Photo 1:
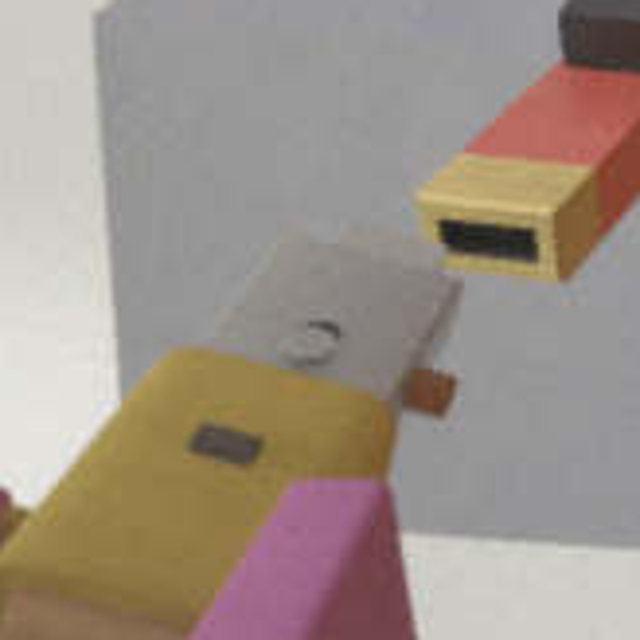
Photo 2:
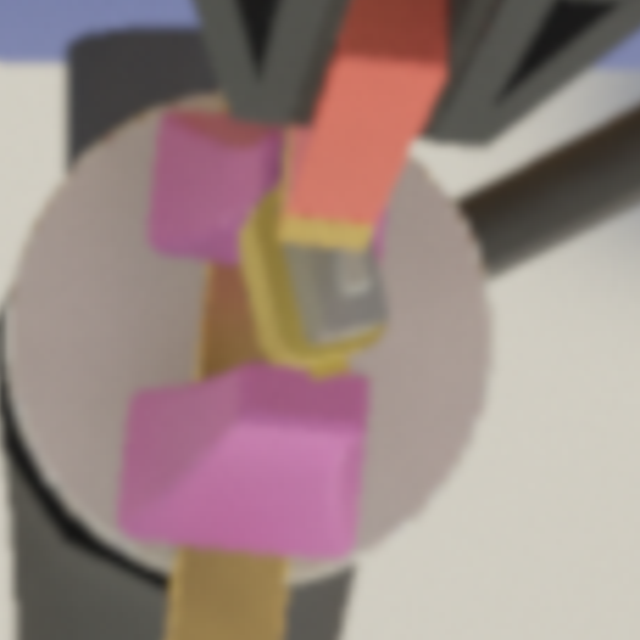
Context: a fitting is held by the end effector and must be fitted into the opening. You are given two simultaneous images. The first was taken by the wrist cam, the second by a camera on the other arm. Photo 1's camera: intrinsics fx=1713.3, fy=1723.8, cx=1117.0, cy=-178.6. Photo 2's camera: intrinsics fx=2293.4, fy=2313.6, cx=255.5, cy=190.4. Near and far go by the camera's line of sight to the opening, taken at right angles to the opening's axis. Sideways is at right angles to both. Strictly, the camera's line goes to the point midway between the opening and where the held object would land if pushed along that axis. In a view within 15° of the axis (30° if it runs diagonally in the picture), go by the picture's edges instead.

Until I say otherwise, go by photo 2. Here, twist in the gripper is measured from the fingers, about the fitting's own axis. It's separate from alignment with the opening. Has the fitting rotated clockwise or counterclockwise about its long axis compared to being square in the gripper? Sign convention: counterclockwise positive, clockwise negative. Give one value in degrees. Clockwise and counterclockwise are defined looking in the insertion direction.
-19

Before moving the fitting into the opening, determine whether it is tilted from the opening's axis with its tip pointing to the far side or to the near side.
near side

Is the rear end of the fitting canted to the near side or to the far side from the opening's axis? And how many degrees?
10 degrees to the far side

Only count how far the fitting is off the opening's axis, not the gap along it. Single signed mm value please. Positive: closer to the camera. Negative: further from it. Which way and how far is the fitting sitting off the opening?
2.8

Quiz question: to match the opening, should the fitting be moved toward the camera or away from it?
Away from it

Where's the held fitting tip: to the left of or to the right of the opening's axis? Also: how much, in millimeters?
3.8 mm right

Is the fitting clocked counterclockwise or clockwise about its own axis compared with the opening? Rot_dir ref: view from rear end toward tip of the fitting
clockwise
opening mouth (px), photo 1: [488, 240]
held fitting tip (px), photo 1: [399, 242]
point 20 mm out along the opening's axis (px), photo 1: [332, 402]
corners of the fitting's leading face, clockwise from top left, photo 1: [354, 218], [449, 245], [444, 265], [349, 239]
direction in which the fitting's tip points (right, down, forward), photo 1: [0.00, -0.33, 0.94]
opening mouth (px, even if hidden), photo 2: [326, 172]
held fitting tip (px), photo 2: [349, 243]
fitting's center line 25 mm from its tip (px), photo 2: [316, 272]
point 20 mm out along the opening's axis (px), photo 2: [298, 247]
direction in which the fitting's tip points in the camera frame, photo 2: [0.08, -0.13, -0.99]
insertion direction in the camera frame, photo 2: [0.09, -0.31, -0.95]
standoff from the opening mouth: 5.5 mm
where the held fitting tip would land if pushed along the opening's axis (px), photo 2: [358, 222]
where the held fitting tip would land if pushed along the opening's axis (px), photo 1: [440, 203]

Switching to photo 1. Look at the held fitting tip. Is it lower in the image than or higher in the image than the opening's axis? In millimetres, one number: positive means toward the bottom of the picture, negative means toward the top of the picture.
-4.7

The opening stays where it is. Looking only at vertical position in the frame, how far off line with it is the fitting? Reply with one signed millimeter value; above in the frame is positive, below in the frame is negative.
+4.7 mm
